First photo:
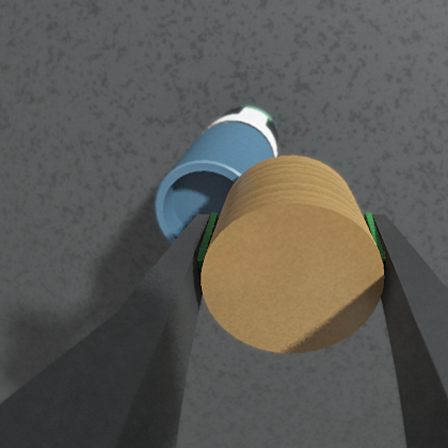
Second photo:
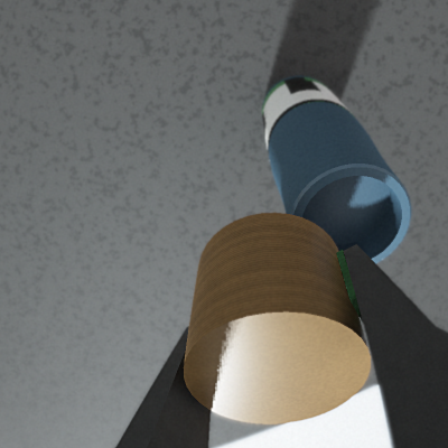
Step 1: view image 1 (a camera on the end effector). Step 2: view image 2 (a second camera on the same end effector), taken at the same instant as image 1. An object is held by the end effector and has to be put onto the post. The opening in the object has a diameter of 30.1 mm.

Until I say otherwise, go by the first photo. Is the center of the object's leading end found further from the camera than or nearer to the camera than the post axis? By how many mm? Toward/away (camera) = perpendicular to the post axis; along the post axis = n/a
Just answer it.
6 mm nearer
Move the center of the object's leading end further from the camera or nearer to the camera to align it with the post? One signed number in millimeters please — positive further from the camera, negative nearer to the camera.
6
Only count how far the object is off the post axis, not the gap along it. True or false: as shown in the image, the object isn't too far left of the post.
True
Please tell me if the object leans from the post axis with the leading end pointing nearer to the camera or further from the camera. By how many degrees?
0.3° nearer
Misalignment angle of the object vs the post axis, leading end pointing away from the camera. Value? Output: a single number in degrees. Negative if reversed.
-0.3
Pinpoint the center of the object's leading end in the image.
[290, 219]
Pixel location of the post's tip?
[206, 214]
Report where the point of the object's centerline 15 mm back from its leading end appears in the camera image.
[291, 248]
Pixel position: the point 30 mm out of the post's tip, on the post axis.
[176, 275]
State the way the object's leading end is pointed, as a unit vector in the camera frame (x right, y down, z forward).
[-0.02, -0.37, 0.93]
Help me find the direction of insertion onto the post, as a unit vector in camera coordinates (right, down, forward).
[-0.01, -0.36, 0.93]
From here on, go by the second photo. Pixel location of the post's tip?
[352, 223]
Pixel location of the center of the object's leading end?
[270, 274]
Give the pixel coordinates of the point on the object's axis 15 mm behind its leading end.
[273, 320]
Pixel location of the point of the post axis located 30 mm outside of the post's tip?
[392, 314]
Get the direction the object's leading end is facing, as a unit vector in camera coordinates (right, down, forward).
[-0.05, -0.61, 0.79]
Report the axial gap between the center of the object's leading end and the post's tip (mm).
4
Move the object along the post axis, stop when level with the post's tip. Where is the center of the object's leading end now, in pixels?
[269, 265]
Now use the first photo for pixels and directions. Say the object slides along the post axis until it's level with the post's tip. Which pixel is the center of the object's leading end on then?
[290, 214]
